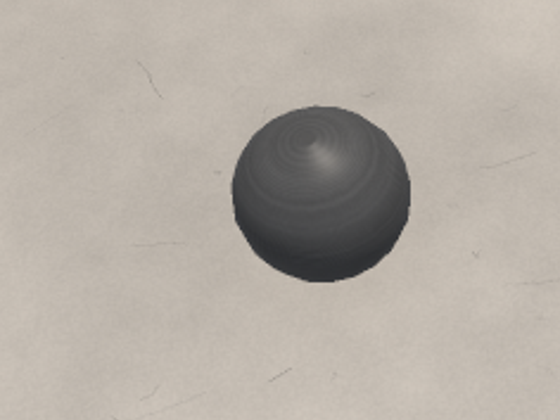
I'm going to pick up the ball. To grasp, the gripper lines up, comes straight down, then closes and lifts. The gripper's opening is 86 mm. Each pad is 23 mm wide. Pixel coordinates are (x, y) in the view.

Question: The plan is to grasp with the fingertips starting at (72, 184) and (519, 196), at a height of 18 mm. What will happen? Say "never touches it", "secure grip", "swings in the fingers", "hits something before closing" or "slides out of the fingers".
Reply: secure grip
